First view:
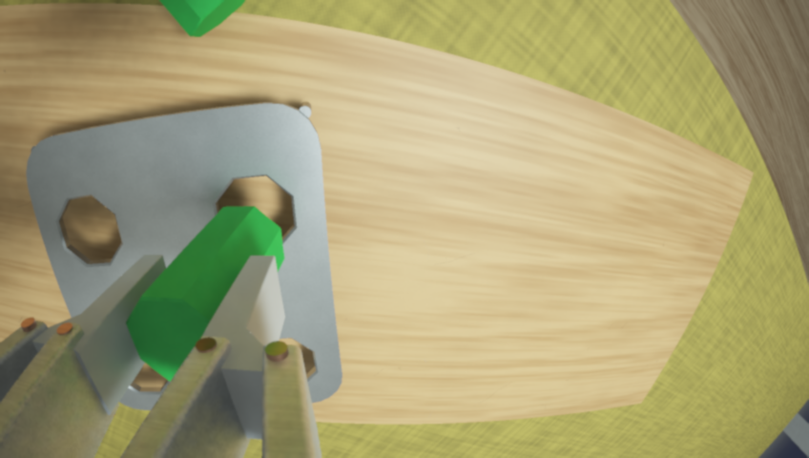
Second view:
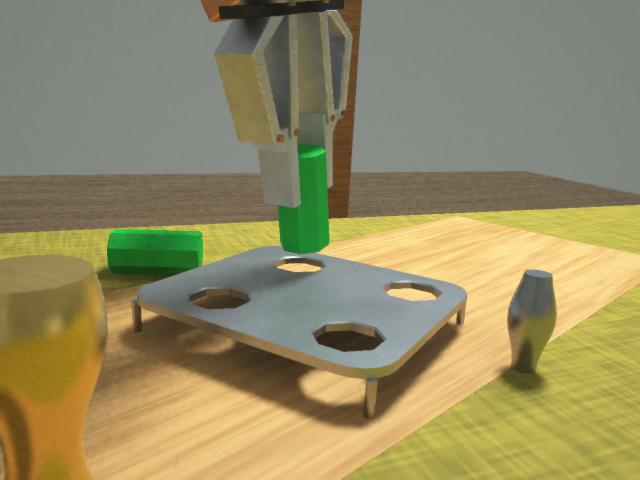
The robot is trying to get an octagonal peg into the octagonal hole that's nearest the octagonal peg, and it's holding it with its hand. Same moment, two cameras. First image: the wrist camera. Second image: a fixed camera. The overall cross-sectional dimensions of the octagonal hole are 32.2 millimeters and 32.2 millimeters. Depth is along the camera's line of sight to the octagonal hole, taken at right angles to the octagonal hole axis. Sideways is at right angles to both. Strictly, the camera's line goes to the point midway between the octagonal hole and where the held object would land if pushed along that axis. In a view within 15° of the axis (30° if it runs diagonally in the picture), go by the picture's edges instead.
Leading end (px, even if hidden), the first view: (245, 242)
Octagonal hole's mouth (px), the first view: (254, 215)
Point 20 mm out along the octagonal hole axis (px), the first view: (248, 235)
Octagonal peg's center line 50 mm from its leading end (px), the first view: (194, 319)
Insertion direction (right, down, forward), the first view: [-0.20, -0.40, 0.90]
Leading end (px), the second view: (304, 244)
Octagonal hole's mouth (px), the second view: (299, 263)
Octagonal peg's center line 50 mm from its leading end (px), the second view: (300, 170)
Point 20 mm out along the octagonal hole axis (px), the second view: (300, 234)
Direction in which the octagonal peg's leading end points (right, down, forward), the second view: [0.04, 0.91, 0.41]
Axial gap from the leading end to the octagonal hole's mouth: 15.0 mm
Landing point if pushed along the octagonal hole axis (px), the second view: (303, 266)
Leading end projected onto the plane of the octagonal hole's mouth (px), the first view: (250, 227)

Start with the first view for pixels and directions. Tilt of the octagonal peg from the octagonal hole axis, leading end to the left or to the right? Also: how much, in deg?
Right, 9.6°

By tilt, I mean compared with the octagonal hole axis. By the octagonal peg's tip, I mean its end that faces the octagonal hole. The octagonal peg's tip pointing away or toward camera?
toward

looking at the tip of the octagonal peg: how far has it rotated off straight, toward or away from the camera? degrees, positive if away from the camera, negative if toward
-4.7°

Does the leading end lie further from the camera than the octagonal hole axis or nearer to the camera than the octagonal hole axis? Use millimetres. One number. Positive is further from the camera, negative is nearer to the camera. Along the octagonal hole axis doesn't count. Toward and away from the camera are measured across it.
5.5

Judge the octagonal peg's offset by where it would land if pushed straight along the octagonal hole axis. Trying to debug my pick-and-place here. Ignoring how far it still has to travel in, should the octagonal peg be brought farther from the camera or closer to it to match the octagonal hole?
Closer
